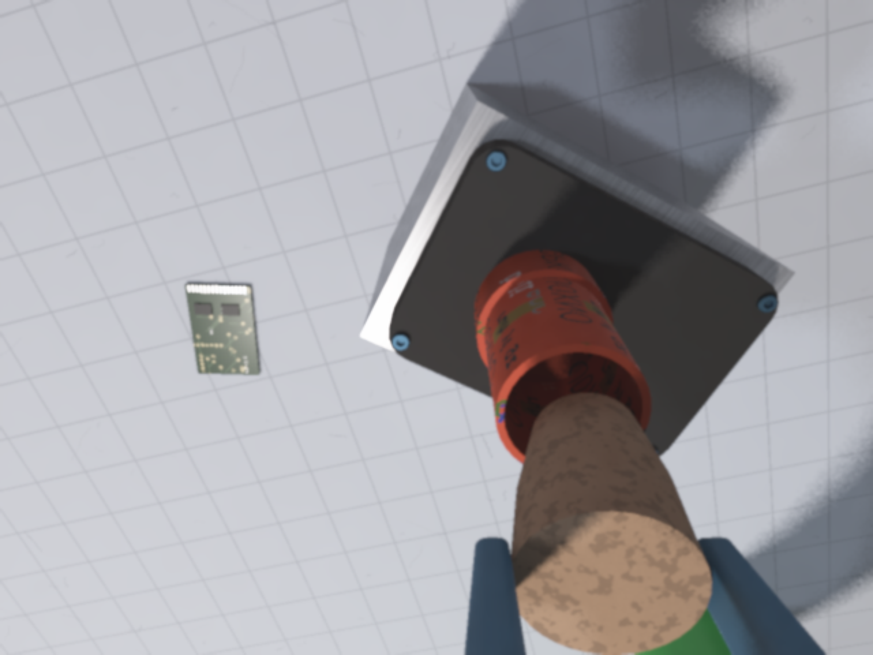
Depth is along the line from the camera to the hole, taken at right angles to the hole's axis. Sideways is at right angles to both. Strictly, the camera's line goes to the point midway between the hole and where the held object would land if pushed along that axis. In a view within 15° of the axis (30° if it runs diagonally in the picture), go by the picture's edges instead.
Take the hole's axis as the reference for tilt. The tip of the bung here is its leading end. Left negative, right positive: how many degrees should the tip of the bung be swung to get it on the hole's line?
-7°
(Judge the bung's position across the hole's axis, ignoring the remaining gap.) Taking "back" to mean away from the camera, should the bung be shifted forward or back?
forward
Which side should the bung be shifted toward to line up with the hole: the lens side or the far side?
the lens side
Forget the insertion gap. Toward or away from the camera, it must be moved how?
Toward the camera
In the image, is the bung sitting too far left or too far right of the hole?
Right
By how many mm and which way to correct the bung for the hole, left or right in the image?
0.7 mm left
